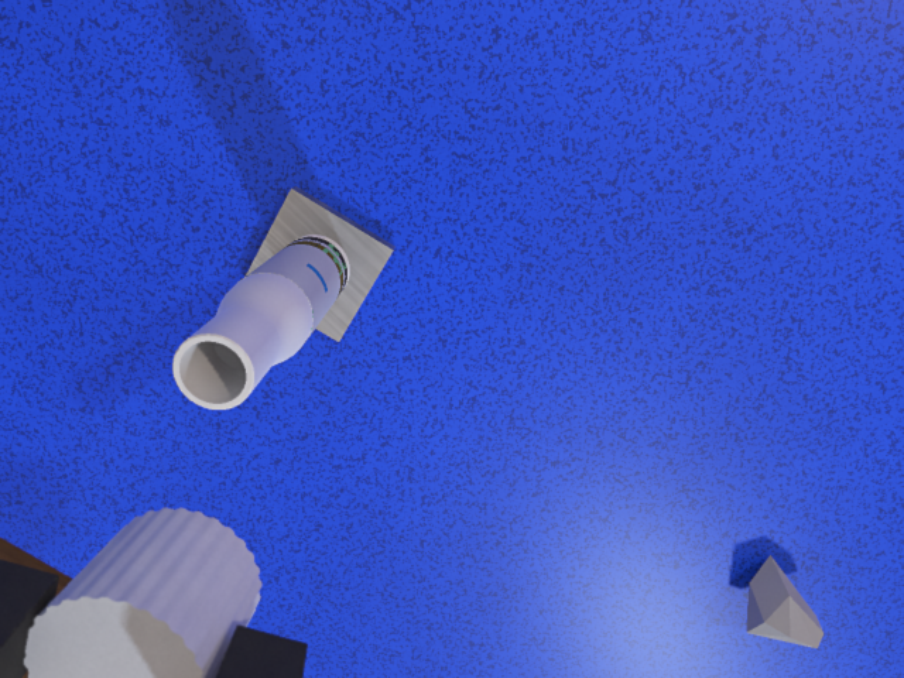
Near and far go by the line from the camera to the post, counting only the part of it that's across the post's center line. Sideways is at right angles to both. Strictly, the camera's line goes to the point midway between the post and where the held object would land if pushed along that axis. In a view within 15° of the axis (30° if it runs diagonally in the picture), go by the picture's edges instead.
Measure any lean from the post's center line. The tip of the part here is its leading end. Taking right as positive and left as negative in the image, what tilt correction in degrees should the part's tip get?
-3.3°

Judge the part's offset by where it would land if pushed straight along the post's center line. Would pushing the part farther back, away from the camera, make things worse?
Yes

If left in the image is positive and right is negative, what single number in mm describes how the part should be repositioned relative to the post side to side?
+16 mm

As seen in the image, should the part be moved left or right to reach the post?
Left

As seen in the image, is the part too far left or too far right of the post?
Too far right
